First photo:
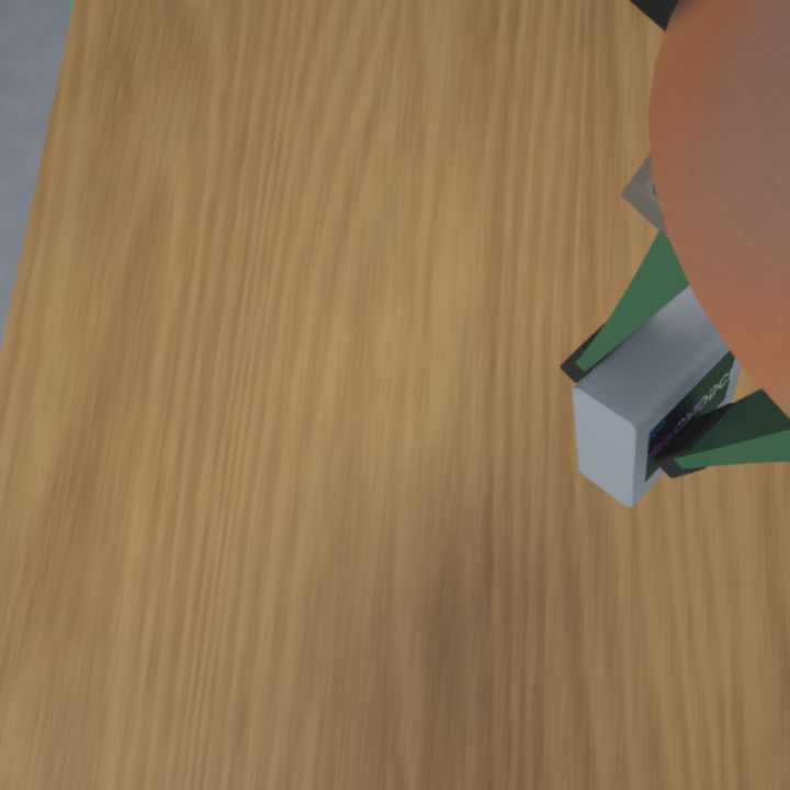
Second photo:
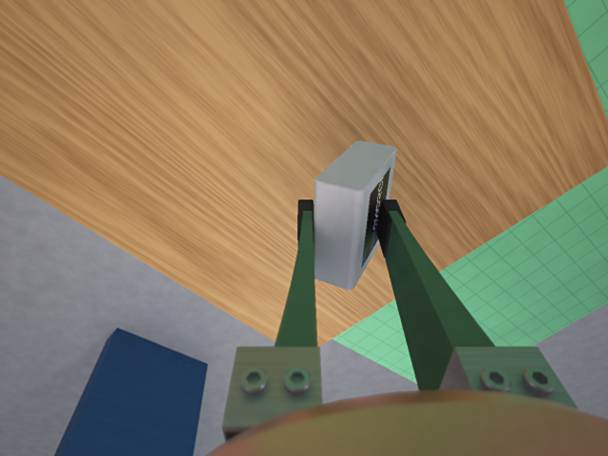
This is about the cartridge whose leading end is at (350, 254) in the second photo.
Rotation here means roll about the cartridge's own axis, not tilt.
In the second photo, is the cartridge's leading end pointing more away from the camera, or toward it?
Away

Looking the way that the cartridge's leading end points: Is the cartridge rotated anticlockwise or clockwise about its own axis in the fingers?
Clockwise

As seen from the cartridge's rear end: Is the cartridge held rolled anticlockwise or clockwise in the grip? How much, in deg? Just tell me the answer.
27° clockwise

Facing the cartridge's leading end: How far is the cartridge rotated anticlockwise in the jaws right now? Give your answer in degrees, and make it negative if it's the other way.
27

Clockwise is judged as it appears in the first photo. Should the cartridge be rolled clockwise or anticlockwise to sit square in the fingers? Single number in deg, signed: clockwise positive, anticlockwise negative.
27
